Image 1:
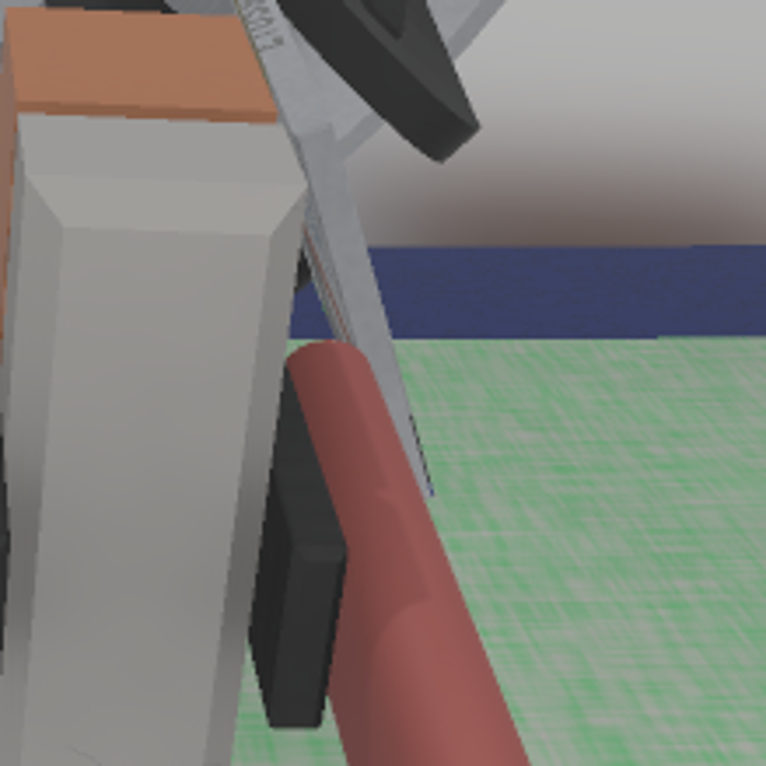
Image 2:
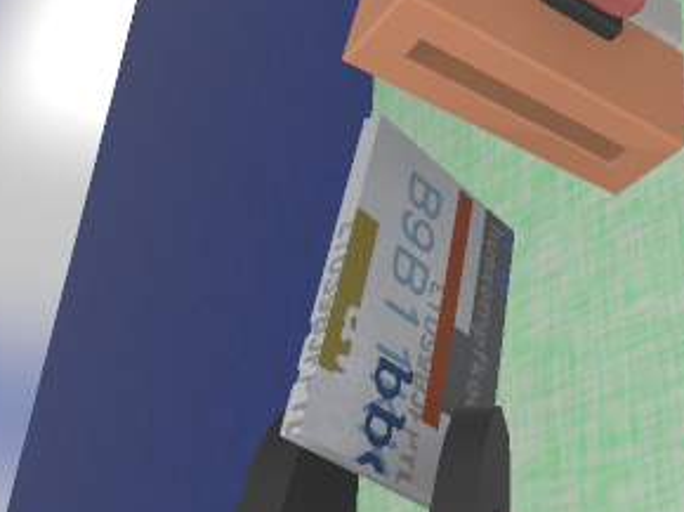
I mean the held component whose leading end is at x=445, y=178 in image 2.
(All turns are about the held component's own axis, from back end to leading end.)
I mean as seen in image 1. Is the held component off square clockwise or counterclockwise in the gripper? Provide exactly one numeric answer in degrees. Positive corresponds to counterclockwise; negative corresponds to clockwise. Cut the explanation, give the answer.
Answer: -28

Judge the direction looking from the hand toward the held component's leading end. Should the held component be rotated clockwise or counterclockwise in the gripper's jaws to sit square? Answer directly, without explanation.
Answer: Clockwise

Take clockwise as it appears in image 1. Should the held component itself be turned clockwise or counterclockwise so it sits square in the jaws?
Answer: Counterclockwise

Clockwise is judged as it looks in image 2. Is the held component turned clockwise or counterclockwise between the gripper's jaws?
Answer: Counterclockwise
